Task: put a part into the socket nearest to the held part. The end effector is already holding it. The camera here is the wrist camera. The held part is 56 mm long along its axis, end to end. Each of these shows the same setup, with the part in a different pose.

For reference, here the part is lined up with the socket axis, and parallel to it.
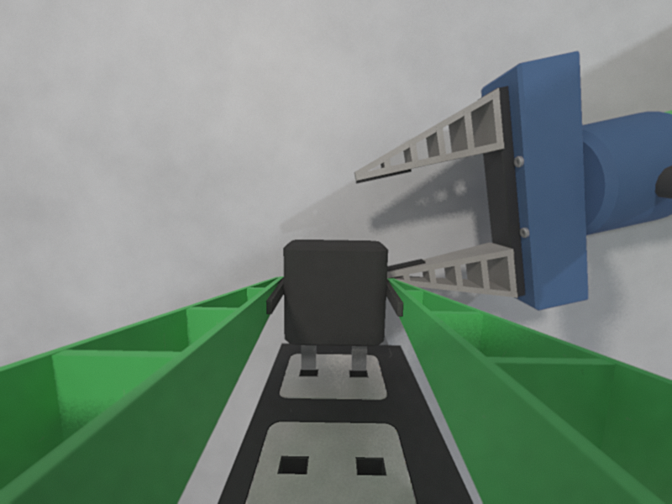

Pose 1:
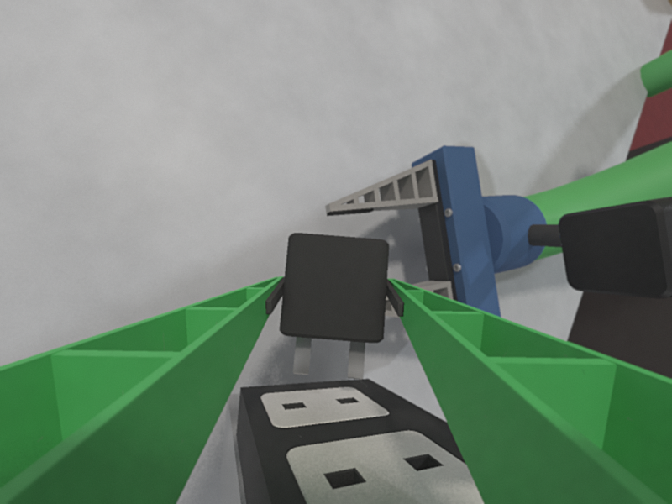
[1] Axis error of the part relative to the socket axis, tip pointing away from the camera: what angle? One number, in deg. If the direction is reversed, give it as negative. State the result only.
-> 2
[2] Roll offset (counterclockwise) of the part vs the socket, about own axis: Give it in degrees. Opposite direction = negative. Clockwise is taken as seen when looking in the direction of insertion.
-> -22
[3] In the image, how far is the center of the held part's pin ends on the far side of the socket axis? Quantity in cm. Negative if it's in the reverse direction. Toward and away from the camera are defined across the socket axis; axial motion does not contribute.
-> 0.40
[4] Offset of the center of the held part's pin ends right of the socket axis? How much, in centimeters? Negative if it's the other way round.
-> 0.20
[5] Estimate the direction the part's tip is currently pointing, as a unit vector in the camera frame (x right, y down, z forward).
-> [-0.08, 0.99, -0.11]

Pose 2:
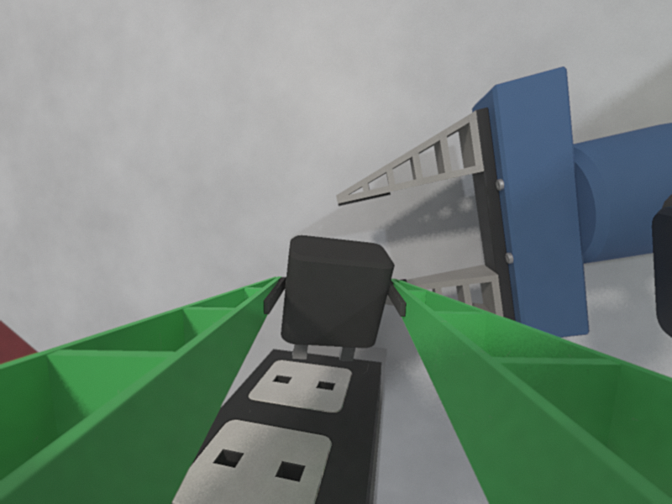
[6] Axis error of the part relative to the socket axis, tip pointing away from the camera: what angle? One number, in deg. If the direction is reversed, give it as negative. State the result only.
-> 14
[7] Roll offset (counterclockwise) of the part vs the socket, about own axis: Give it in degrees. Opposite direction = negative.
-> 19
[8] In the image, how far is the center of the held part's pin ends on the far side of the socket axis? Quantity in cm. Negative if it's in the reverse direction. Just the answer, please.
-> -0.22
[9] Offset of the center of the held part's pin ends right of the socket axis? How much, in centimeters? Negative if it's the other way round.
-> 0.90
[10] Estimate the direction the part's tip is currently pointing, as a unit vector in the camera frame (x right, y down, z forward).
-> [-0.15, 0.92, 0.37]

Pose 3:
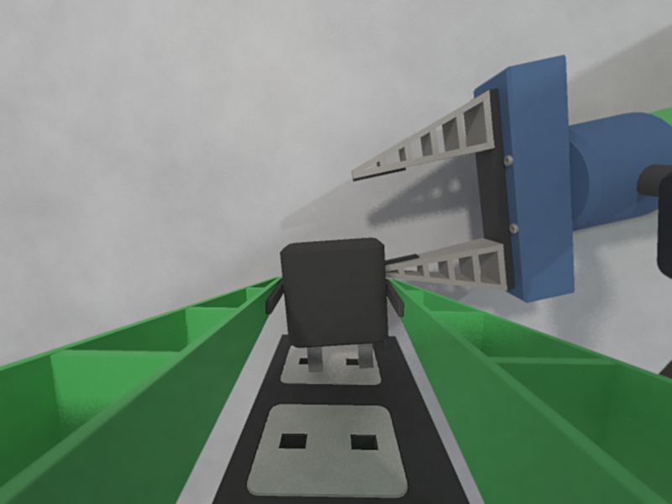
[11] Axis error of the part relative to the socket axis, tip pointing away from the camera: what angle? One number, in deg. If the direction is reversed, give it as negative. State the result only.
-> -1
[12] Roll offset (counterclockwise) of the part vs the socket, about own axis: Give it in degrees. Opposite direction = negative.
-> 0
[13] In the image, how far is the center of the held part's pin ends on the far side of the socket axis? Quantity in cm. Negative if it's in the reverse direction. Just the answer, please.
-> -0.79
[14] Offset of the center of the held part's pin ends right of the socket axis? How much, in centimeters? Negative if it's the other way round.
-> 0.45
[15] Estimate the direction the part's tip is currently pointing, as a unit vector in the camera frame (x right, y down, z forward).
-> [0.07, 0.99, 0.15]

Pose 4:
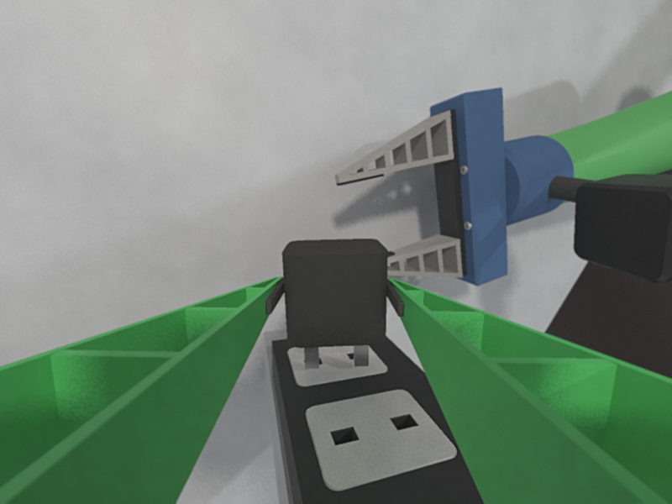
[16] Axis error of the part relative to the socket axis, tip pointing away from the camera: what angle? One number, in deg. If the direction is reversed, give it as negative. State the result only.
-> 3
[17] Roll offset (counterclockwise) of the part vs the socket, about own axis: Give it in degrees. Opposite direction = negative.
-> -14
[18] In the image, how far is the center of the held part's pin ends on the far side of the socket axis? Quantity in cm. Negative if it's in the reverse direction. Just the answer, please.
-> -1.11
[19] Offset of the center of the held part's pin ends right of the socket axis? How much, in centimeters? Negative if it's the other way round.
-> 0.07
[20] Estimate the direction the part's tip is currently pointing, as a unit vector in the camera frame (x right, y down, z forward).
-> [0.02, 0.97, 0.22]

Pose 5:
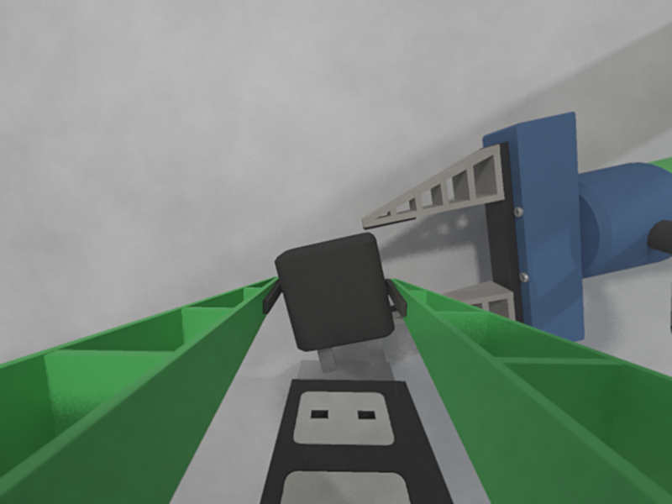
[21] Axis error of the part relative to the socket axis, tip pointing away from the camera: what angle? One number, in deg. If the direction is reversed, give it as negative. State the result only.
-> 1
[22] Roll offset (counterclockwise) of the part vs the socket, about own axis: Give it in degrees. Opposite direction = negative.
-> -3
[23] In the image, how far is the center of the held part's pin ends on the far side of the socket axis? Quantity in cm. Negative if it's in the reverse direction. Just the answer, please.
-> -0.36
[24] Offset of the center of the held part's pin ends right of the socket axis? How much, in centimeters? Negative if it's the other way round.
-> 0.47
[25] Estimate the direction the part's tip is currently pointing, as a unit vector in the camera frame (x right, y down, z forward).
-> [0.23, 0.96, 0.15]

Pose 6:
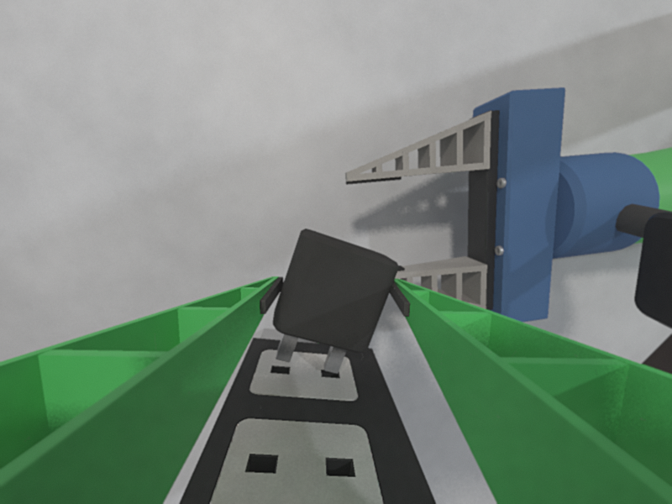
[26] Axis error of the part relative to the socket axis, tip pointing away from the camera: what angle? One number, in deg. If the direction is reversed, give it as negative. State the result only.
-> -1
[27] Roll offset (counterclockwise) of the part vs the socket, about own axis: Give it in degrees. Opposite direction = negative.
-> 4
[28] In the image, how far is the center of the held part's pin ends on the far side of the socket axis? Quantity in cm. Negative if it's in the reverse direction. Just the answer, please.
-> 0.00
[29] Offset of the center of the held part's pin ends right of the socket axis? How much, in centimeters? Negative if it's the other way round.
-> 0.01
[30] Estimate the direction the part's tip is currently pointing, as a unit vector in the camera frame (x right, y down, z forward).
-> [-0.33, 0.94, 0.12]

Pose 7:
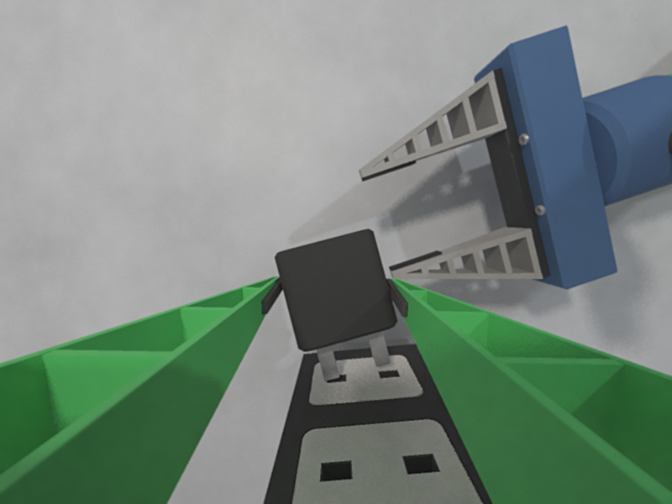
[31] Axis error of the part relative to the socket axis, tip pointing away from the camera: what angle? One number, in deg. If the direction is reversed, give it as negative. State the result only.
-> -6
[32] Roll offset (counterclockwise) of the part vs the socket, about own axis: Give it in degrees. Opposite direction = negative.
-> 4
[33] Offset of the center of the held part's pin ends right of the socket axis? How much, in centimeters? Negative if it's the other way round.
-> -0.20
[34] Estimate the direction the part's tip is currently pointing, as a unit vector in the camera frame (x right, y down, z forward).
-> [0.26, 0.97, -0.03]
